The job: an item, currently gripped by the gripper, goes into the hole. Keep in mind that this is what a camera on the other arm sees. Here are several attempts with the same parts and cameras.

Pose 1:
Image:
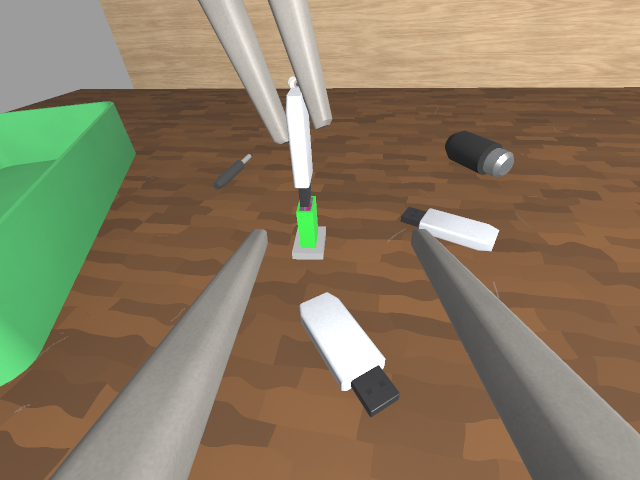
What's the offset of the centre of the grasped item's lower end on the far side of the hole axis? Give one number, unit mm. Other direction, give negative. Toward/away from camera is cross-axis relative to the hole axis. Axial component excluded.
0

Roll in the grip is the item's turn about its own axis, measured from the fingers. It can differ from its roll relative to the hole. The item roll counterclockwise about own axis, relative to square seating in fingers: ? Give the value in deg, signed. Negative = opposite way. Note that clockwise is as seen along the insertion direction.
7

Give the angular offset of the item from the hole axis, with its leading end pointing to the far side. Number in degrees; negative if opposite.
0

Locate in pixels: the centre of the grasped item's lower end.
(306, 200)

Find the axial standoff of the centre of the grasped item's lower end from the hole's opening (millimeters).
2

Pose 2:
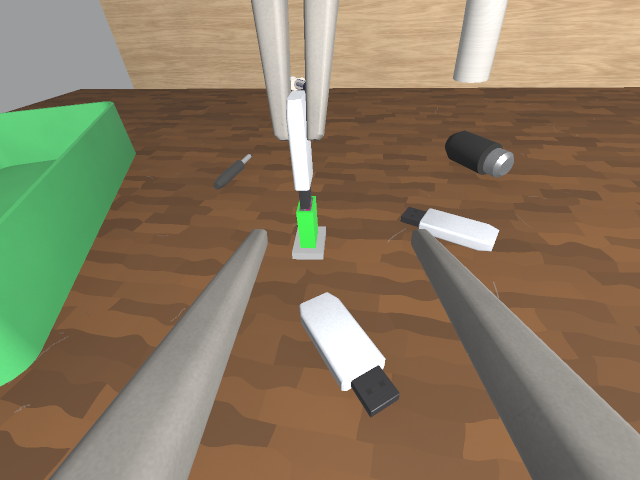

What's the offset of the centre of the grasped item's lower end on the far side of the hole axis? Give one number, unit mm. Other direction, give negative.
0

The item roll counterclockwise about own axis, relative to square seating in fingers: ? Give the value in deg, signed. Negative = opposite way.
0

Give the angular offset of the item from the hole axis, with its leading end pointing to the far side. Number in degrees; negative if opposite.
0

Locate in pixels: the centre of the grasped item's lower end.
(306, 202)

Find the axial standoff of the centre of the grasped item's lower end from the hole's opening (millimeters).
1

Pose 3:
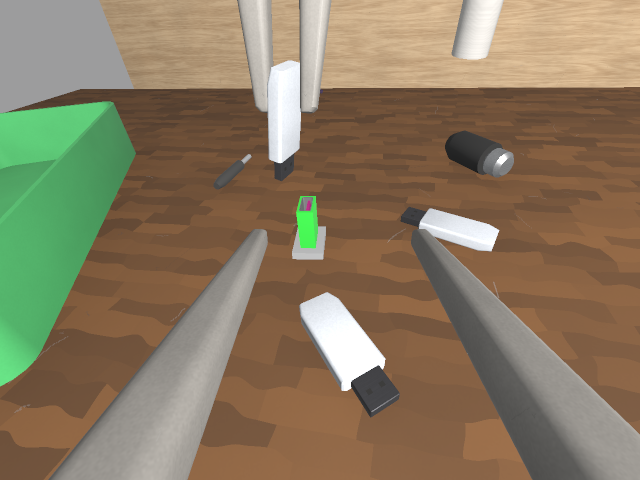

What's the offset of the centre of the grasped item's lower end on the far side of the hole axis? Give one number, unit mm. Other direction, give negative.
12

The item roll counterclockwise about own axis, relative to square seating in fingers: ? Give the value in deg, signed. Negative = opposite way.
-23

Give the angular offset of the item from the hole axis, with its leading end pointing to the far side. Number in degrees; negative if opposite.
8

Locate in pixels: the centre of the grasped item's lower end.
(284, 174)

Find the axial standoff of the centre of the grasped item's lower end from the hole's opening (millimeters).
12

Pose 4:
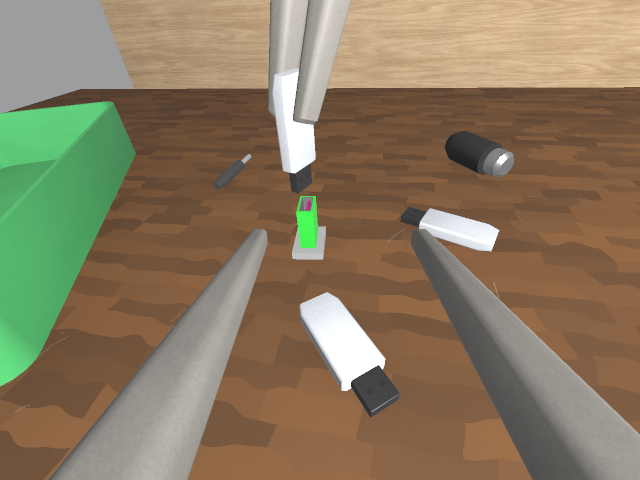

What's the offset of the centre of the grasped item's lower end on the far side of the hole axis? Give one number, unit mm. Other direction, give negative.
2

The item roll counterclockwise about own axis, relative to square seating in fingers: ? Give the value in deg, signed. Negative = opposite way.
9

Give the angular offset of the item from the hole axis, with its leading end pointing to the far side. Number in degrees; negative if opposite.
0

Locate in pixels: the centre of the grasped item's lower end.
(302, 187)

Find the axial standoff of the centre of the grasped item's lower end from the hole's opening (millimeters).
9

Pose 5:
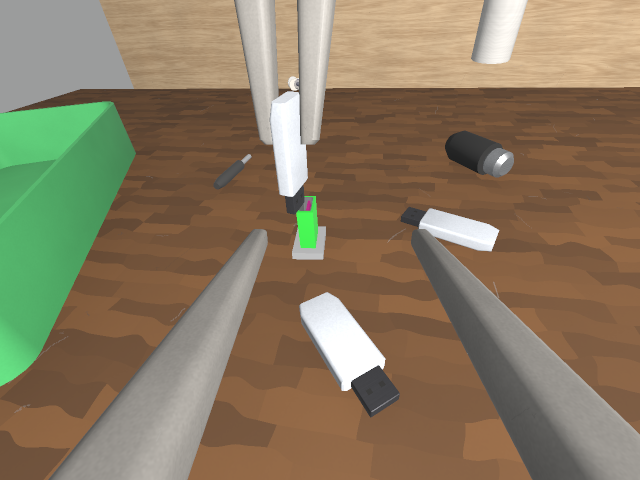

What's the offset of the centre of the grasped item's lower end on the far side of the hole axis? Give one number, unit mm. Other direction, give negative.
-6

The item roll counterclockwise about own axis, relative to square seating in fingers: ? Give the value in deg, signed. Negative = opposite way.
-14

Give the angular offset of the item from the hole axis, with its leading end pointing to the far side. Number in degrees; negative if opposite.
3

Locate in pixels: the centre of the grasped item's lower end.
(296, 207)

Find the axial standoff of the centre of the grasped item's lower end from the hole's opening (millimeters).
2

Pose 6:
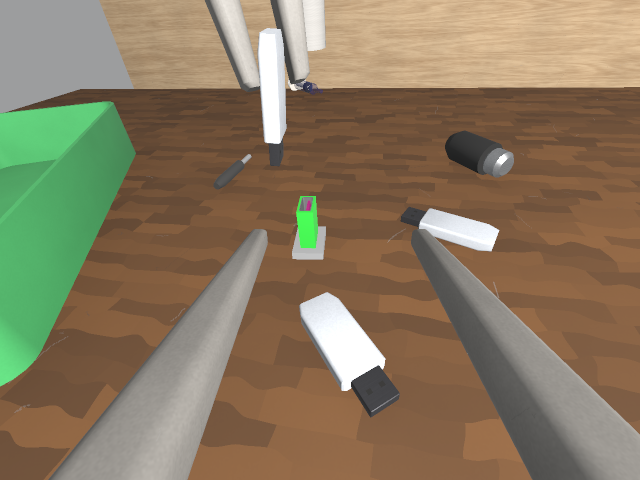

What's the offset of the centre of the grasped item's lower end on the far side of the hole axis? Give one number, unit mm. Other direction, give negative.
5

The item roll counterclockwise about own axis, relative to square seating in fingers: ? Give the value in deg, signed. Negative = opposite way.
-31

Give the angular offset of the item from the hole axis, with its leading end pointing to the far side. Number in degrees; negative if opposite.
3

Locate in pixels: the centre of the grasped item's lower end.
(277, 160)

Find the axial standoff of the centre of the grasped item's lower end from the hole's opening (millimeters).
23

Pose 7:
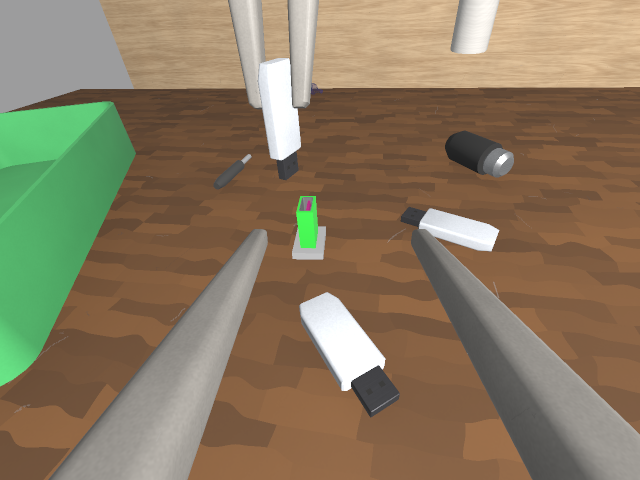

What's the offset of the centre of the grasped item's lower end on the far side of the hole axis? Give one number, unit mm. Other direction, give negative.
11

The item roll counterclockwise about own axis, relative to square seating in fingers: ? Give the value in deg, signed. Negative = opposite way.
-24

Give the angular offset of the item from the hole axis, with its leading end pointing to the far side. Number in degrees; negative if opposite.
0

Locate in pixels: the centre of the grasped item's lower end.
(289, 174)

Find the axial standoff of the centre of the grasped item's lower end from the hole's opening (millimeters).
12

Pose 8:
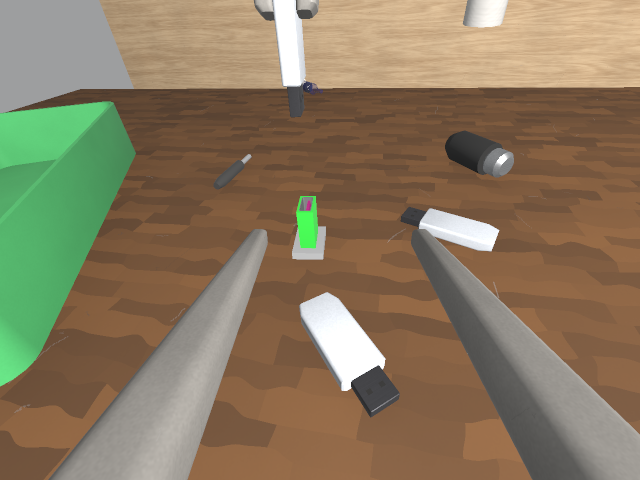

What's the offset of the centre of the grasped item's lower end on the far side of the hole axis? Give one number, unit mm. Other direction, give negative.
0

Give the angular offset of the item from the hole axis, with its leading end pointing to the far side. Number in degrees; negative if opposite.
0

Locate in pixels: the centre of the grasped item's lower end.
(297, 112)

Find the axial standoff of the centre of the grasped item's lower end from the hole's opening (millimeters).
45
